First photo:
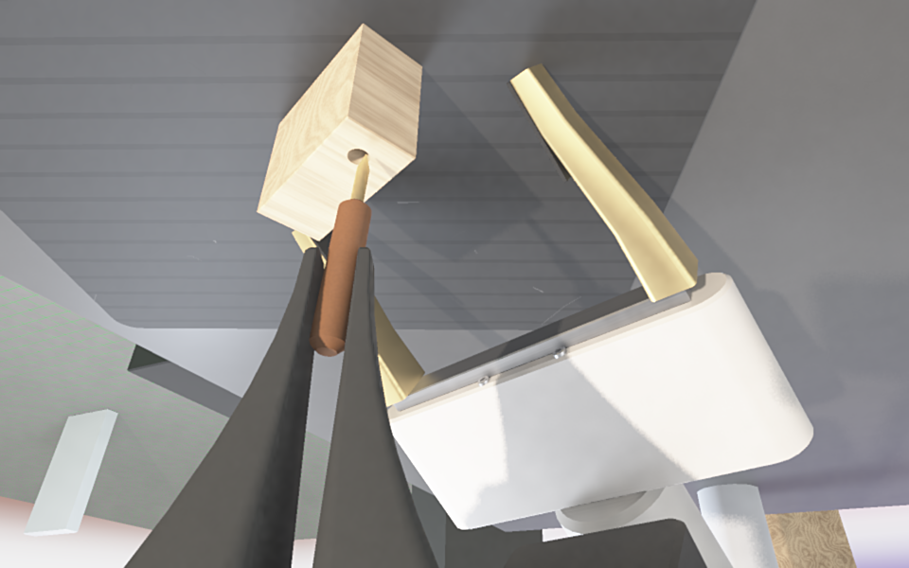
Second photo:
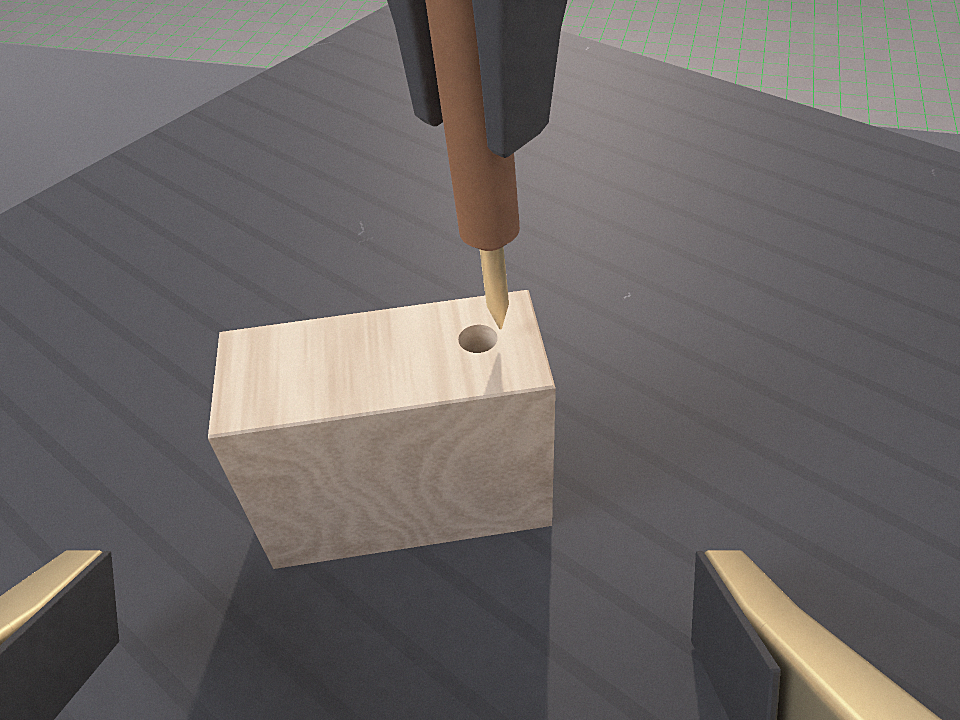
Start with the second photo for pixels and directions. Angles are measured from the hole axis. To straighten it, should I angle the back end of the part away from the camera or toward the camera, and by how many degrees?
Toward the camera, 2 degrees
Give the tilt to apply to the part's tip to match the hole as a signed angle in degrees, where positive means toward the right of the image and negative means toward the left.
-3°
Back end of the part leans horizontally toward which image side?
Left
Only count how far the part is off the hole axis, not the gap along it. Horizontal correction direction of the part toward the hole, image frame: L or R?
L
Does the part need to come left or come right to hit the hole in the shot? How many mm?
Left, 3.8 mm
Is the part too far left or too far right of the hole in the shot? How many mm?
Right, 3.8 mm
